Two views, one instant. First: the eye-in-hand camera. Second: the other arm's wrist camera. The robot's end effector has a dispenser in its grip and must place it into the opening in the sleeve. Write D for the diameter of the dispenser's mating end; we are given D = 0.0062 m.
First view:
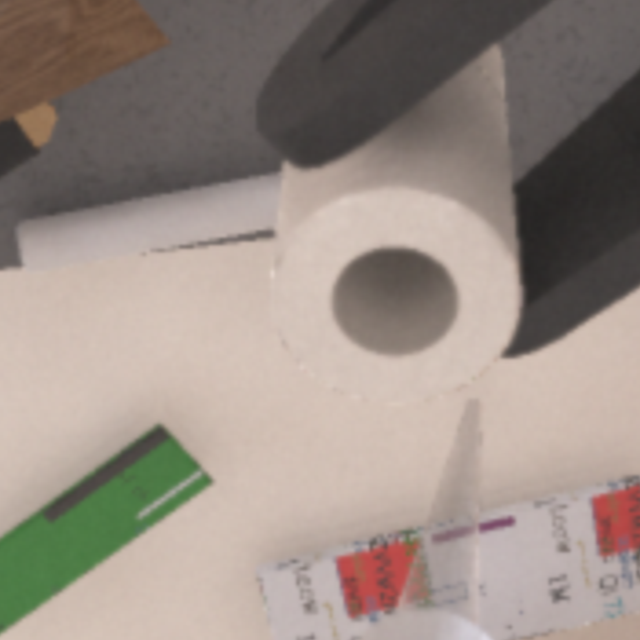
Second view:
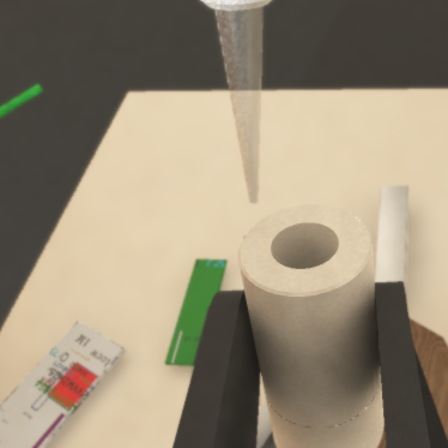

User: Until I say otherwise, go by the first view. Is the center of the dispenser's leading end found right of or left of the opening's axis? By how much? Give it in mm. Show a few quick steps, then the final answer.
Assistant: Tip at [474, 404], opening at [395, 302]
Gap along the axis ≈ 11.3 mm
Pushed straight in, it lands at [471, 327]
Its miss has a component of 75.8 px right
Scale that way ≈ 12.01 px/mm
Offset = 75.8 / 12.01 = 6.3 mm
=> 6.3 mm right
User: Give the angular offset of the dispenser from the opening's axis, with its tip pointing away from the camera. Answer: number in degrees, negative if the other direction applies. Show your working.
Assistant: If it were straight, the dispenser would be seen about 34° from end-on
It's seen about 36° from end-on
Its rear end leans 36 - 34 = 2° farther from the camera, so its tip points closer to the camera
=> -2
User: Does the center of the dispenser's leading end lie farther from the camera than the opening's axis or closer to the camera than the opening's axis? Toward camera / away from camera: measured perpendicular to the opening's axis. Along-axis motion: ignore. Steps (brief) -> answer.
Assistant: The first view: tip at [474, 404], opening at [395, 302]
The second view: tip at [253, 201], opening at [304, 244]
Let g be the gap along the axis, d the offset away from the first view's camera, and s the offset to the right in the first view
s ≈ 6.3 mm
In the first view it looks 7.9 mm out along the axis: 0.52 g + 0.85 d - 0.03 s = 7.9
In the second view it looks 7.0 mm out along the axis: 0.76 g + 0.48 d - 0.44 s = 7.0
Solving: g = 11.2 mm, d = 2.7 mm
=> Farther
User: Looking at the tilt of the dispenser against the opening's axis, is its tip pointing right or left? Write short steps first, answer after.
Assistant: Tip at [474, 404]
20 mm back along its center line: [445, 567]
If it were straight, that would be at [480, 563]
The difference has a component of 34.8 px left
At about 14.11 px/mm, that's 34.8 / 14.11 = 2.5 mm
Its rear end leans asin(2.5 / 20) = 7° that way, so its tip points right
=> Right
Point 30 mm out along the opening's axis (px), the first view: [390, 523]
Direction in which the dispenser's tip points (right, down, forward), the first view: [0.15, -0.58, 0.80]
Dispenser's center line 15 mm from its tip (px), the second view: [246, 104]
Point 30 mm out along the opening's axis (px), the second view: [282, 71]
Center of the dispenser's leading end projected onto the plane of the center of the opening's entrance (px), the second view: [264, 260]
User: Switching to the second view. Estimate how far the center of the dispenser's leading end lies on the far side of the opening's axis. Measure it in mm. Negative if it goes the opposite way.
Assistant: -2.1
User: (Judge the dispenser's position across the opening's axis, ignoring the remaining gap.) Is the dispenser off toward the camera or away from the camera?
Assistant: toward the camera
